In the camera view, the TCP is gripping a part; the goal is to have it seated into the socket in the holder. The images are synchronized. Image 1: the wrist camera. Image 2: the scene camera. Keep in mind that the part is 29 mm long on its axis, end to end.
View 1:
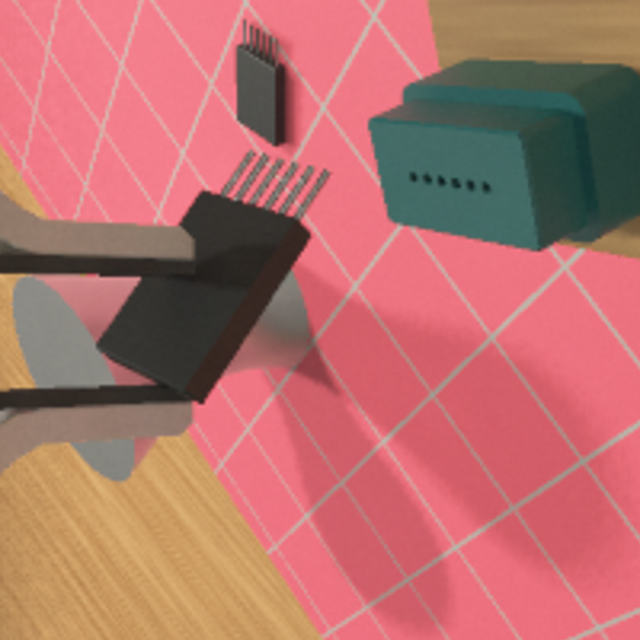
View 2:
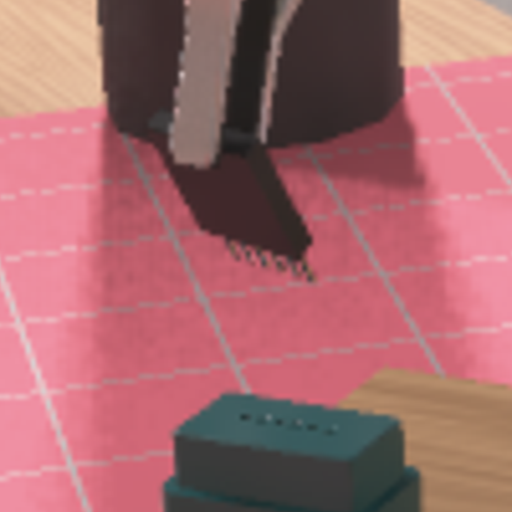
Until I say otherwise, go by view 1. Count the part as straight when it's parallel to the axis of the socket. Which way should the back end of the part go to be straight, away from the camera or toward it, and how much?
Toward the camera, 12 degrees.

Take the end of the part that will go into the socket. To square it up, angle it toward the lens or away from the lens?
Away from the lens

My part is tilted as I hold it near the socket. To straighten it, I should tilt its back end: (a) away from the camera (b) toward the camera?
b

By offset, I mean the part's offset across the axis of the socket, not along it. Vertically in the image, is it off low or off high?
High

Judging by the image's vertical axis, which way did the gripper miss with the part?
Up

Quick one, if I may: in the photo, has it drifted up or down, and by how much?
Up, 10 mm

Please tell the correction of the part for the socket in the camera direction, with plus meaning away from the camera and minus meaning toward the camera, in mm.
-2 mm

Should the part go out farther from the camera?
No

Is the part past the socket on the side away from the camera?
Yes

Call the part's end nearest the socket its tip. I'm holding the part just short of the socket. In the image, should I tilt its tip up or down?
Down
